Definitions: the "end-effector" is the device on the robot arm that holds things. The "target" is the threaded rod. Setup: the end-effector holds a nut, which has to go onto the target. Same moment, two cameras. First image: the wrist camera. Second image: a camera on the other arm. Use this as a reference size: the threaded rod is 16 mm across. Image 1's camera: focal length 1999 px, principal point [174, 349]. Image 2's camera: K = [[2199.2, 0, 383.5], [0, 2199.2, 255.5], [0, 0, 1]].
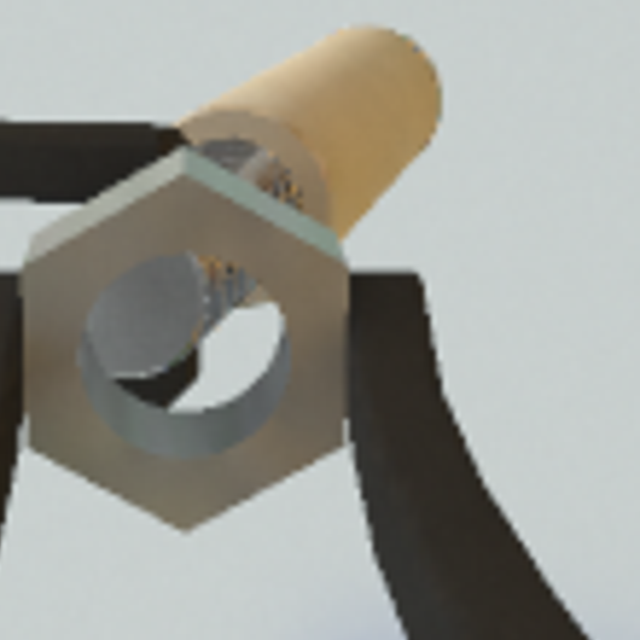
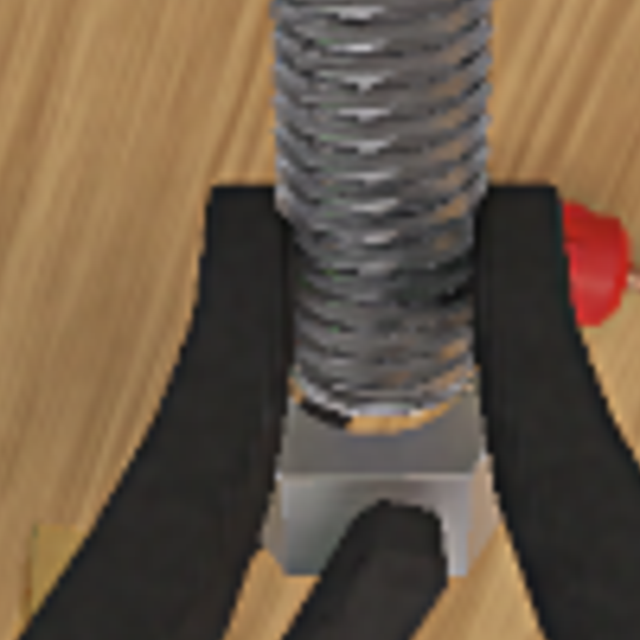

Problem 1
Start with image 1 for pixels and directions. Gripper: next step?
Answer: Tilt the nut's tail end 14° left, pivoting on its leading end. Shift the nut 7 mm left and 1 mm up in the image. Then push it straight on.
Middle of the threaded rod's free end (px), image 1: [121, 295]
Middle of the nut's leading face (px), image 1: [184, 317]
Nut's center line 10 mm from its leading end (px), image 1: [184, 346]
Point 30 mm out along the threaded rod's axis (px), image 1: [10, 384]
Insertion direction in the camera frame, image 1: [0.25, -0.24, 0.94]
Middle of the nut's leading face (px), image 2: [374, 350]
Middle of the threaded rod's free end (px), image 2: [382, 359]
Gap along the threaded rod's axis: 4 mm
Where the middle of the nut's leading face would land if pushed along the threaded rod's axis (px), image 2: [374, 308]
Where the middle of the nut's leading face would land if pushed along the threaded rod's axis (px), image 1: [196, 306]
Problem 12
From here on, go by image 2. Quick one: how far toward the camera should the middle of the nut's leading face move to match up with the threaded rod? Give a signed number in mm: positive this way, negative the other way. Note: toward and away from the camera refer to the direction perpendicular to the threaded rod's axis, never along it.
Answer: 7
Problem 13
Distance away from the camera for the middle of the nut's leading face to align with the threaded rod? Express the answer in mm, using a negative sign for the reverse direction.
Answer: -7
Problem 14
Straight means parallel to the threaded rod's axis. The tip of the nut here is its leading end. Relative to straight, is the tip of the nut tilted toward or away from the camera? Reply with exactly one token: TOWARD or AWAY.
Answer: TOWARD
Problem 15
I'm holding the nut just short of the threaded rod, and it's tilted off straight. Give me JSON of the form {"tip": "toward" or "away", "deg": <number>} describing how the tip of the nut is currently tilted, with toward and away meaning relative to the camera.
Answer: {"tip": "toward", "deg": 14}
